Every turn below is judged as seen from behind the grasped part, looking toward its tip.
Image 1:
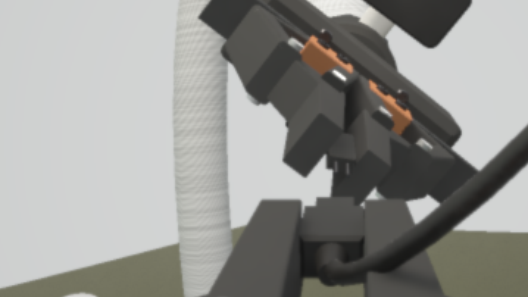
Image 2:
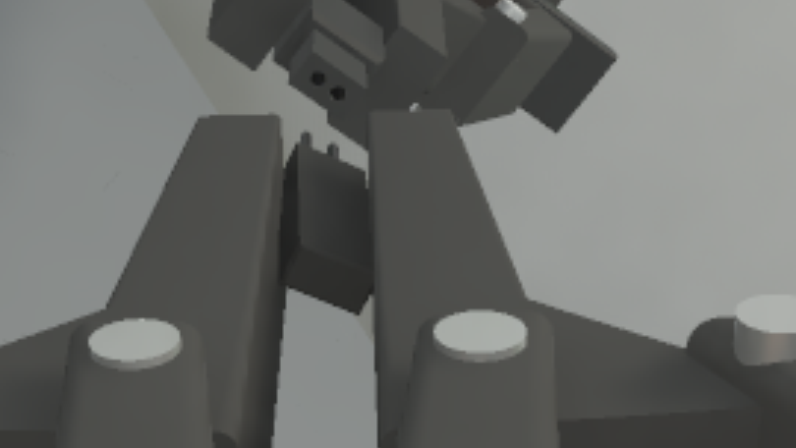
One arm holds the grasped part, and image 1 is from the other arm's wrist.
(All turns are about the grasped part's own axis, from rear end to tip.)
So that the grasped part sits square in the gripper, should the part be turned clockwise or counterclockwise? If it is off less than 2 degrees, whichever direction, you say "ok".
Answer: Counterclockwise
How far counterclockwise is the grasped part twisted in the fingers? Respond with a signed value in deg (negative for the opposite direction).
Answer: -27
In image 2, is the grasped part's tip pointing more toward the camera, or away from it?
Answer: Away
